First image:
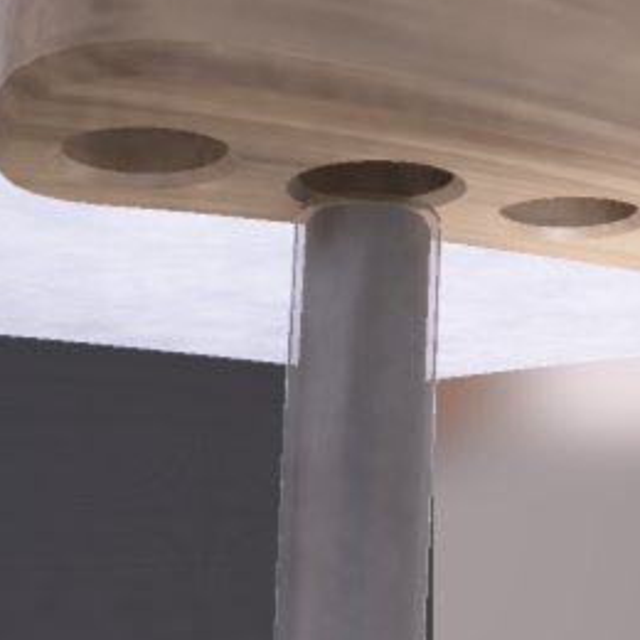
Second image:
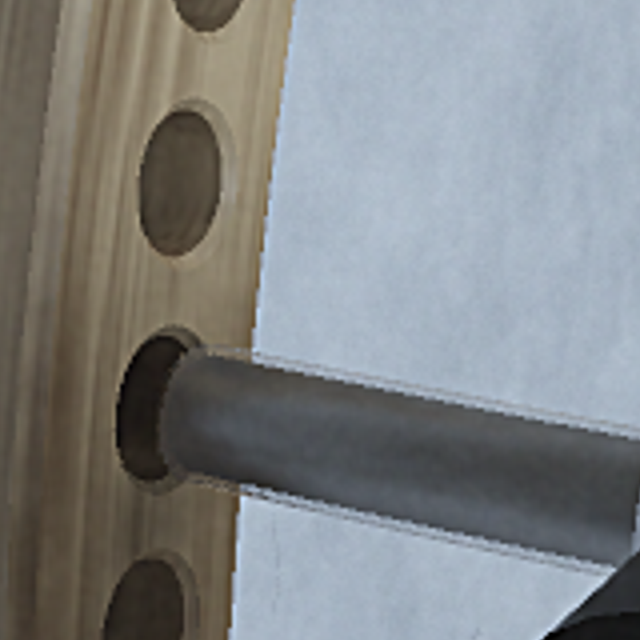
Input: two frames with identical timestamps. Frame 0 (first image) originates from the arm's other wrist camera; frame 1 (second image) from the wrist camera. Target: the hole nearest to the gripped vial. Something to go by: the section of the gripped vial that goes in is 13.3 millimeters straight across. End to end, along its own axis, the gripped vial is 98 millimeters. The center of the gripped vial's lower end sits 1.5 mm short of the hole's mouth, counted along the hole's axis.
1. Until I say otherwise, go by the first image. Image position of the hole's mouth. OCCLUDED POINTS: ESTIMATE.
(376, 188)

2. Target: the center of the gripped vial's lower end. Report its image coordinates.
(369, 210)

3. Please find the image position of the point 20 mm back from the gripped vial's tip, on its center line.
(358, 429)

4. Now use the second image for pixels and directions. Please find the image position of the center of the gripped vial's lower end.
(190, 410)

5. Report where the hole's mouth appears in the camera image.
(166, 410)

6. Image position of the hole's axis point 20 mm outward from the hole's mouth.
(343, 442)

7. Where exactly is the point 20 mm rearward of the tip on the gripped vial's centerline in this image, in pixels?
(370, 450)

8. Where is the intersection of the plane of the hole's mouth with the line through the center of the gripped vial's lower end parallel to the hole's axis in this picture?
(177, 408)

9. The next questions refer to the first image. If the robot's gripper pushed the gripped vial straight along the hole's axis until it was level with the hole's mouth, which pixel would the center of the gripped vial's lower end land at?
(369, 194)

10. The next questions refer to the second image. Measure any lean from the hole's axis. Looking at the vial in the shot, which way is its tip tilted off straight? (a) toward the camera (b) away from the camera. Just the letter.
a

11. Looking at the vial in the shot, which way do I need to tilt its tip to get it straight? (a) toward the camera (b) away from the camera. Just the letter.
b

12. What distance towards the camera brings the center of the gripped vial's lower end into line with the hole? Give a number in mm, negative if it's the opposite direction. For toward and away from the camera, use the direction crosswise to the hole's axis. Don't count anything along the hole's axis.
+2

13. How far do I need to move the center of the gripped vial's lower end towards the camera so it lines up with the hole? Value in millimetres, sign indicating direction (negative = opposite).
+2

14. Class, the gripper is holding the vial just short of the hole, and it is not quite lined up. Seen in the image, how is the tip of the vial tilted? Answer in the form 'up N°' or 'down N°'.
up 1.8°

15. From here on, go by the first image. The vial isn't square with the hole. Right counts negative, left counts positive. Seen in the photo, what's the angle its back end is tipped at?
2.7°
